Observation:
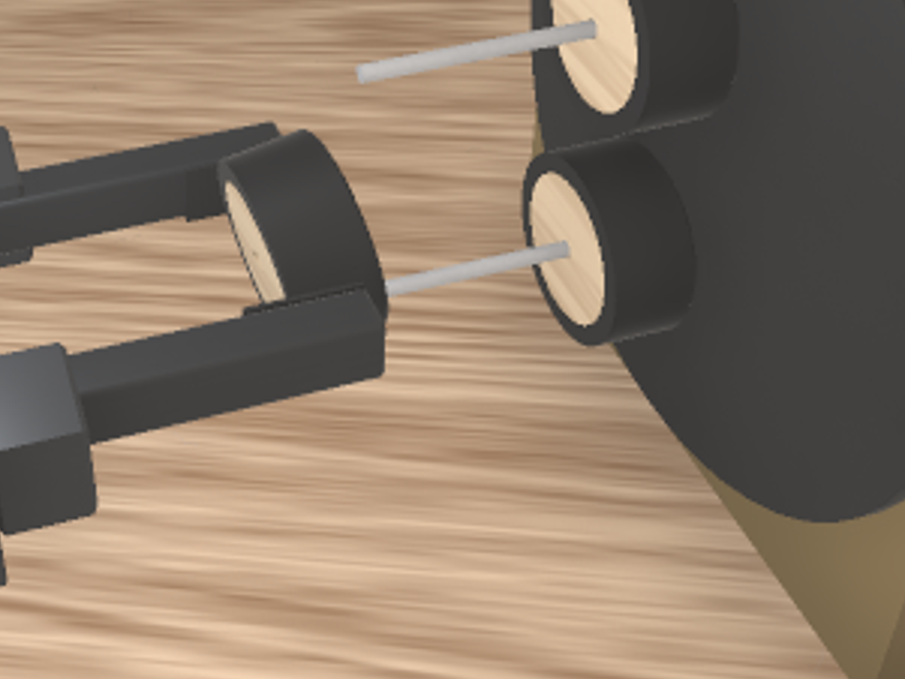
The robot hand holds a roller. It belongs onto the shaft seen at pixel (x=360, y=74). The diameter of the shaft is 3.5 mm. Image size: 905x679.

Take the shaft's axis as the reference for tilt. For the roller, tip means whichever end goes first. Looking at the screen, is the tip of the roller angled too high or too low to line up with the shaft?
Too high
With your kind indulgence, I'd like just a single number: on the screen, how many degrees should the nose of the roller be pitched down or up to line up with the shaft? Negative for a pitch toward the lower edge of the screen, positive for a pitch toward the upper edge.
-9.6°
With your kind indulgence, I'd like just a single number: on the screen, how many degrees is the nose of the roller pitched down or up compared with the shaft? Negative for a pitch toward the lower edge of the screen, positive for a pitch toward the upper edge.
+9.6°
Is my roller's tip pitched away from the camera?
No.
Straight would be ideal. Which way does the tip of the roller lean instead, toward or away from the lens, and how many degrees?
Toward the lens, 2.9°
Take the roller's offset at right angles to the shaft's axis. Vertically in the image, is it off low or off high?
Low
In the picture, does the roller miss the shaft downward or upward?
It misses downward in the picture.
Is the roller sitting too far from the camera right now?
Yes
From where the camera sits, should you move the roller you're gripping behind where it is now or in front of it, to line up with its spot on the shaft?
In front
